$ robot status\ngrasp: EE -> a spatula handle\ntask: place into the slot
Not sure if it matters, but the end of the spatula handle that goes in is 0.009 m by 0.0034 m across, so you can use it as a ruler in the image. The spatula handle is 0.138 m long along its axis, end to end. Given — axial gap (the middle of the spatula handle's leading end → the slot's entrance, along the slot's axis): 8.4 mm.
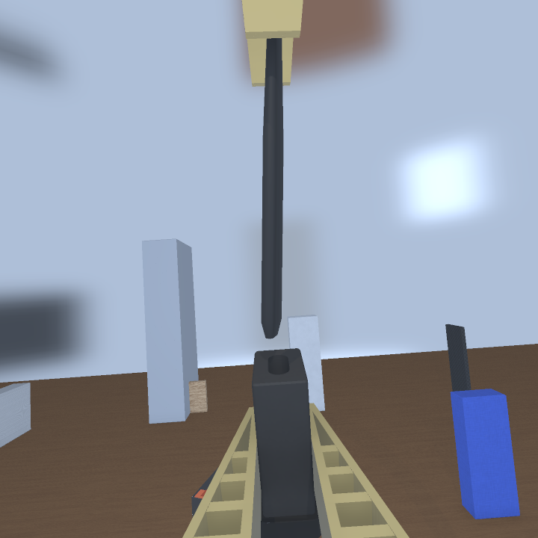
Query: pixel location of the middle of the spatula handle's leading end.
x=271, y=336
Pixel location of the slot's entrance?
x=278, y=364
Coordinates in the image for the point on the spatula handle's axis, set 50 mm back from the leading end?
x=273, y=135
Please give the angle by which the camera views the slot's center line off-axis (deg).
63.5 degrees
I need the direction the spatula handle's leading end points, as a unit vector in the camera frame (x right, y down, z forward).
[-0.01, 1.00, 0.03]
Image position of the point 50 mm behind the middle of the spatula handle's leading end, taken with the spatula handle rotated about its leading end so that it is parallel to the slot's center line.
x=255, y=127
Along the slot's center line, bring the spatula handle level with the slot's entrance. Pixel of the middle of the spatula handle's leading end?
x=273, y=367
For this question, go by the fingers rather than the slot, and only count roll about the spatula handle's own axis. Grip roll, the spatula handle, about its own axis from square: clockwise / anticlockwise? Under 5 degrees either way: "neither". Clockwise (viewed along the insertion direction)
Clockwise
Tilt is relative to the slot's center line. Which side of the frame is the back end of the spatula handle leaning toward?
Right
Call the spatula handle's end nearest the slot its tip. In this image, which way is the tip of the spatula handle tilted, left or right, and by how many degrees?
Left, 4.8 degrees
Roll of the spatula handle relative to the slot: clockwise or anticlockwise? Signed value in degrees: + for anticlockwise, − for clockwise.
-18.8
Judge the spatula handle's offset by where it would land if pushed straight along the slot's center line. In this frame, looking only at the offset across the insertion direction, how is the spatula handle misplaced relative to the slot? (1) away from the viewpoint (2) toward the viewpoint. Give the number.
2
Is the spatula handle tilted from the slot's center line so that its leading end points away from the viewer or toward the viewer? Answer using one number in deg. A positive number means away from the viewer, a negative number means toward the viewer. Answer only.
-7.1
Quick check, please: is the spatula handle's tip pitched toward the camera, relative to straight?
Yes
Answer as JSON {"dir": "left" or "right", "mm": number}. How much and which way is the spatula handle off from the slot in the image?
{"dir": "left", "mm": 1.2}
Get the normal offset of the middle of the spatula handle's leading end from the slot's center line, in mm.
2.0 mm
